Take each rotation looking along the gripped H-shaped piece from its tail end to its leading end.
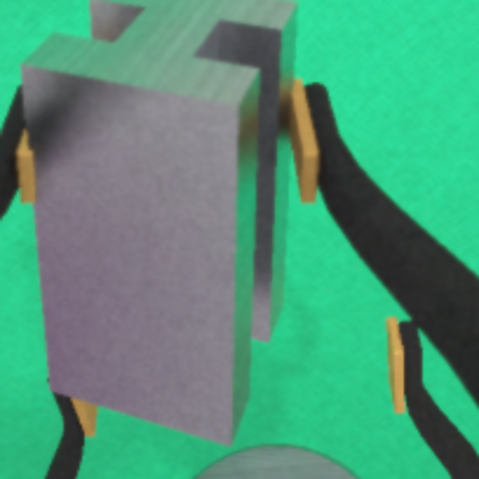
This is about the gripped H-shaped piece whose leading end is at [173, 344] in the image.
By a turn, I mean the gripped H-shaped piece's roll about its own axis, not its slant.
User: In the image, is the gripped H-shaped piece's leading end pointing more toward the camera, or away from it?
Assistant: Away
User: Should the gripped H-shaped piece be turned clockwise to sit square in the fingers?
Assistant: No
